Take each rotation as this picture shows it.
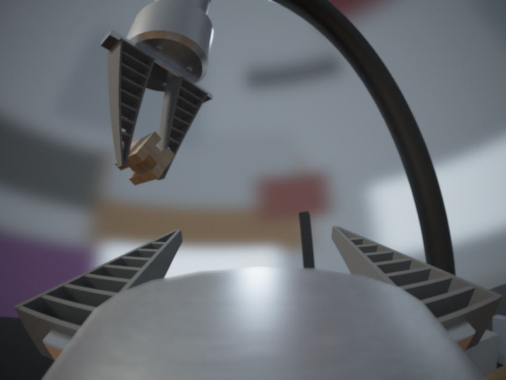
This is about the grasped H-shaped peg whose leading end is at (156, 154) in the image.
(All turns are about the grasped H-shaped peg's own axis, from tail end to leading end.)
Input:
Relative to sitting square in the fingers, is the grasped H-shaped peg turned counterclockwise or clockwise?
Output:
Clockwise
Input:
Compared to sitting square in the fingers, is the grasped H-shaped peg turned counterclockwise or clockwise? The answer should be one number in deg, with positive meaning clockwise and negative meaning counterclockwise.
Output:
30
